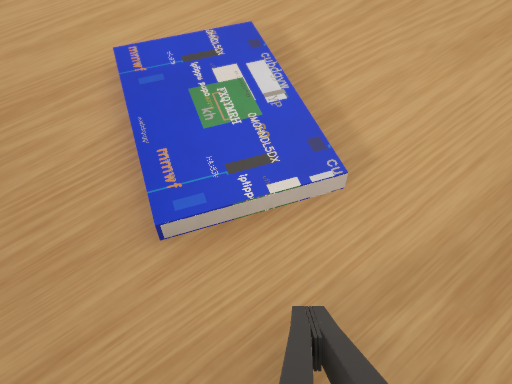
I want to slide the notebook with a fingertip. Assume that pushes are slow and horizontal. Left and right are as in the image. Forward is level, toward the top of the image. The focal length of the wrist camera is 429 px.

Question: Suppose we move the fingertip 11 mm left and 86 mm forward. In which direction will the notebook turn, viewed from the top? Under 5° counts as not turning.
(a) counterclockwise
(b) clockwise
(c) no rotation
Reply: a
